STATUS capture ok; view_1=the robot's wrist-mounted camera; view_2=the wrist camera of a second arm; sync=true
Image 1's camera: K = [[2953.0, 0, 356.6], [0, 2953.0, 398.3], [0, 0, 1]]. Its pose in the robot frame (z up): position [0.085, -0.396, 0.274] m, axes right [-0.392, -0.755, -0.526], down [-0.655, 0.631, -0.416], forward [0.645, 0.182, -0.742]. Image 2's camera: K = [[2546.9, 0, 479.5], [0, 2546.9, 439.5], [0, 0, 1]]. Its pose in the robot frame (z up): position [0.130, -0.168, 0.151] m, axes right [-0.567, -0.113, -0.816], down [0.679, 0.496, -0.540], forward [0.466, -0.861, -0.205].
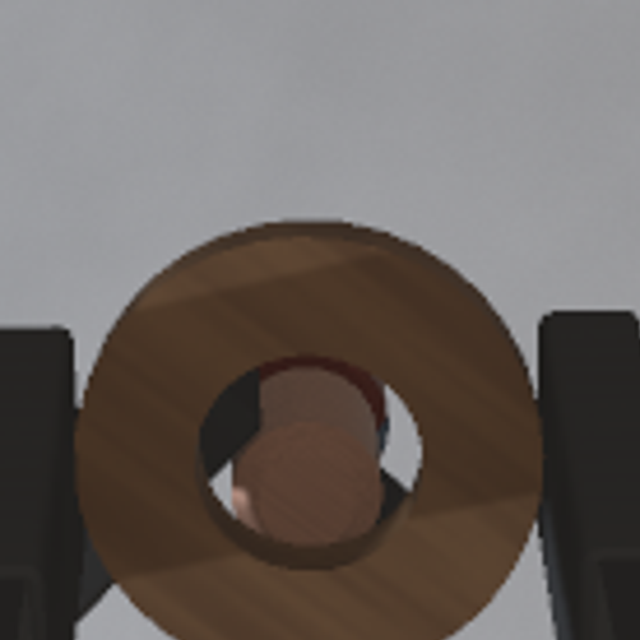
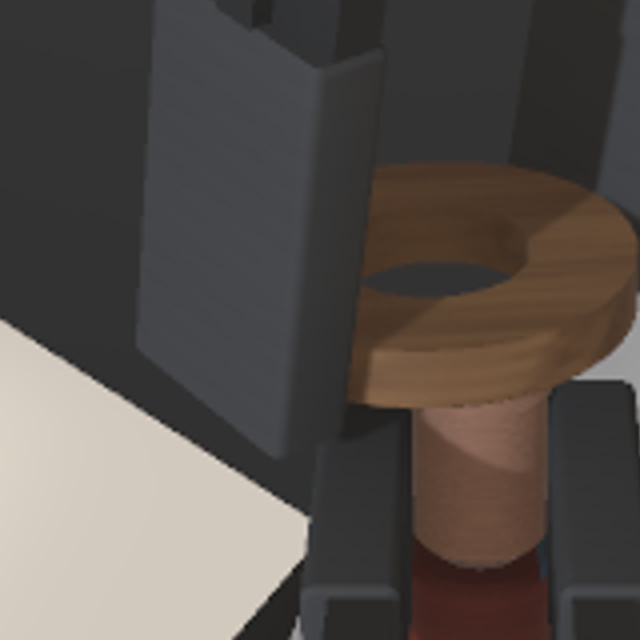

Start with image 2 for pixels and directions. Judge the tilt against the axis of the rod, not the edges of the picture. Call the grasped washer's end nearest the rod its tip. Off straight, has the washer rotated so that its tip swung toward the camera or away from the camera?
Away from the camera

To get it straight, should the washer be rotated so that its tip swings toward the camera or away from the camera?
Toward the camera

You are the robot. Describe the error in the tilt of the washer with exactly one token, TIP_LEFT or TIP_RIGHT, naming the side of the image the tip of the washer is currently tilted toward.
TIP_RIGHT

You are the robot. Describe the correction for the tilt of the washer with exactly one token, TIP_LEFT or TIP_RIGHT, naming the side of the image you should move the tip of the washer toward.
TIP_LEFT

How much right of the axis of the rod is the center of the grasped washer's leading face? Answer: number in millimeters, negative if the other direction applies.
-3.6

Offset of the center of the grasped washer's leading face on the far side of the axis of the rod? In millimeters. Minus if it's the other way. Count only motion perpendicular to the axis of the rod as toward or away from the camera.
4.4
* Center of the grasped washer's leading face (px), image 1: [310, 440]
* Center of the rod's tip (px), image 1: [307, 502]
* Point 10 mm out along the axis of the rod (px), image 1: [308, 550]
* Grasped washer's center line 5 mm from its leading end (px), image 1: [308, 463]
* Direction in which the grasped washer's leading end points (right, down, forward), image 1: [0.02, -0.31, 0.95]
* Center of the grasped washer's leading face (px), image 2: [435, 306]
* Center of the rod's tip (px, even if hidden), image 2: [480, 362]
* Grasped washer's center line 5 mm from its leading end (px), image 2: [433, 252]
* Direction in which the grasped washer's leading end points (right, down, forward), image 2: [0.03, 0.85, 0.53]
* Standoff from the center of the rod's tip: 2.8 mm
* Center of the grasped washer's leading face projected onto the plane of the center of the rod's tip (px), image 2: [436, 336]
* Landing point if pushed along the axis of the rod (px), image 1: [310, 428]
